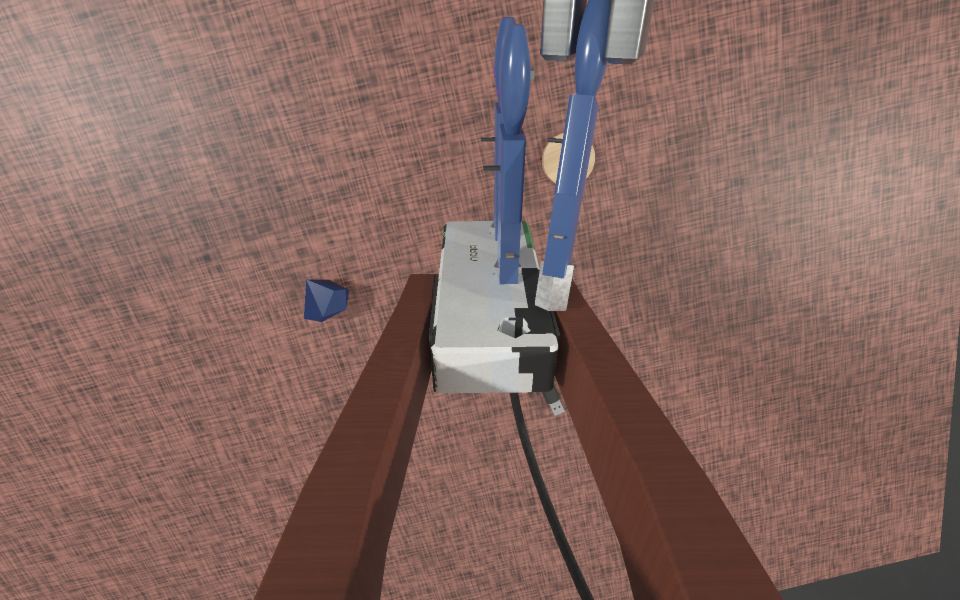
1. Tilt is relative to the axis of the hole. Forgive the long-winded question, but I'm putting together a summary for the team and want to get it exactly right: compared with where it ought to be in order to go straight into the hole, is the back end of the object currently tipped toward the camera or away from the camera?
Away

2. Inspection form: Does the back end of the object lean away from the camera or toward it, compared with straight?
The back end leans 20° away from the camera.

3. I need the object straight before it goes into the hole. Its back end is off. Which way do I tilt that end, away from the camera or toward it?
Toward the camera.

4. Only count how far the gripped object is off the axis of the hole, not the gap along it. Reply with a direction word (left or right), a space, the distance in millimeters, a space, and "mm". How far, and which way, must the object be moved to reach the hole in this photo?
left 11 mm

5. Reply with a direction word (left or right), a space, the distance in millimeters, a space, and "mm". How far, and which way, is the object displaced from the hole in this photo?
right 11 mm

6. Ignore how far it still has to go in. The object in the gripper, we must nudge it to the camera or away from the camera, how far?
To the camera, 10 mm.

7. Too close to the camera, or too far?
Too far.

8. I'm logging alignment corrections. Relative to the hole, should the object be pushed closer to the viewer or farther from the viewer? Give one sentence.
It should be pushed closer to the viewer.

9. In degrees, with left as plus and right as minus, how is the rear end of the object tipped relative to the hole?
-4°
